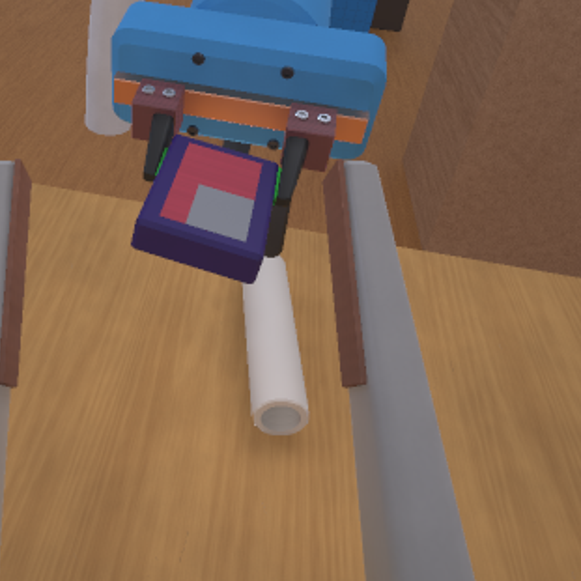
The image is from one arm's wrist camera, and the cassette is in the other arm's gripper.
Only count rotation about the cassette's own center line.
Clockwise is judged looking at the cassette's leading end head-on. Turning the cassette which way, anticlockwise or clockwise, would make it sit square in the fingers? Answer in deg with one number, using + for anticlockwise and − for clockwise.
+7
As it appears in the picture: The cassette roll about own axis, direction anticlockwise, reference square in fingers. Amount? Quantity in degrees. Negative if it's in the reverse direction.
-7
